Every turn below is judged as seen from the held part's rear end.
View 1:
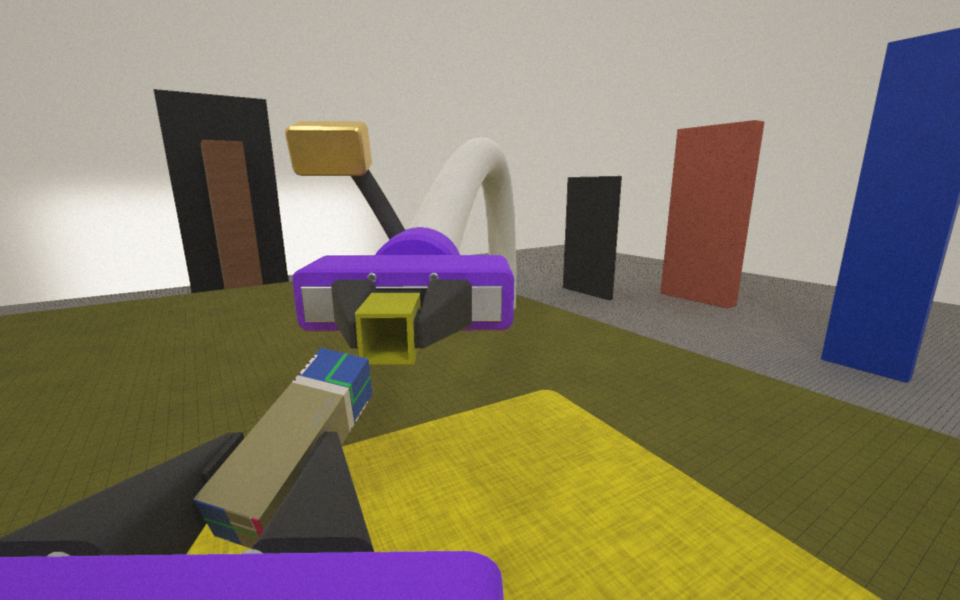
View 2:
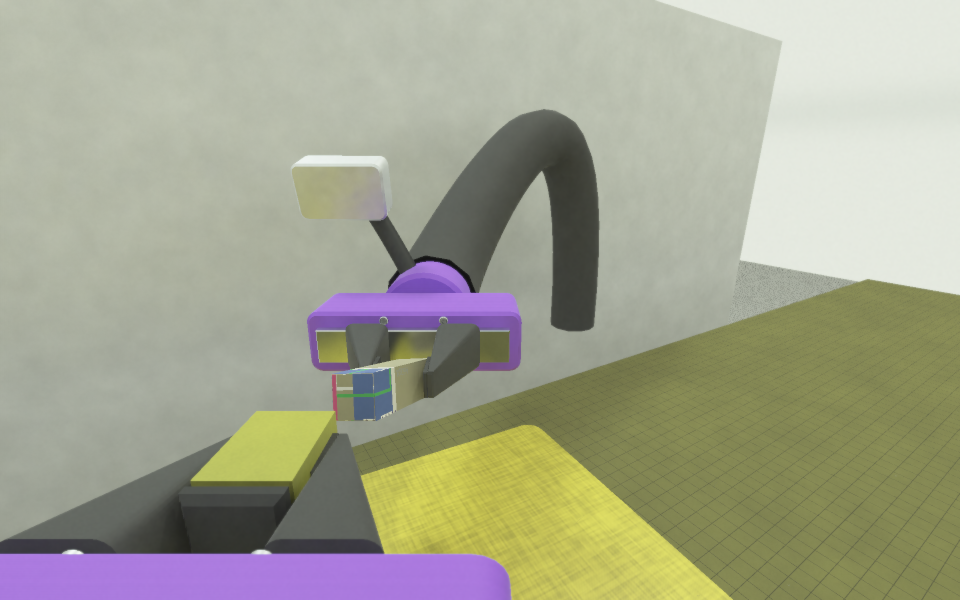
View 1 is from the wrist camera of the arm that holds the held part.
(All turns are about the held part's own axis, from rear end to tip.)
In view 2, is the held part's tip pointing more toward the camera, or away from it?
Toward
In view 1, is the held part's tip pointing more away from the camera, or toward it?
Away
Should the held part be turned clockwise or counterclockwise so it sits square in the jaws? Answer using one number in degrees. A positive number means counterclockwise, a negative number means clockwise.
4
